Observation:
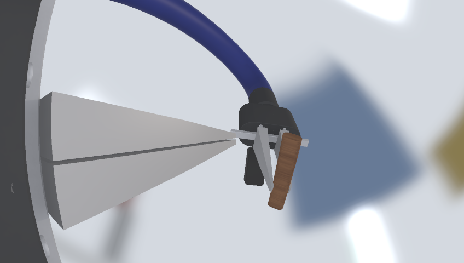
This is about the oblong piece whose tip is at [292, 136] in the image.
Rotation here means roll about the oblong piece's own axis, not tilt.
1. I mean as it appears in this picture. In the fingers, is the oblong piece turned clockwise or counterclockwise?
Clockwise

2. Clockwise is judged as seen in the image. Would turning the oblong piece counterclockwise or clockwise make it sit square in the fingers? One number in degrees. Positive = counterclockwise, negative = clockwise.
27.9

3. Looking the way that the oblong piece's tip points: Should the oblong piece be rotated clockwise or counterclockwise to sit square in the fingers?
Clockwise

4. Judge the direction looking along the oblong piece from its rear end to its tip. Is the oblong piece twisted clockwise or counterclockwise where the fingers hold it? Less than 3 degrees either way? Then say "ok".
Counterclockwise
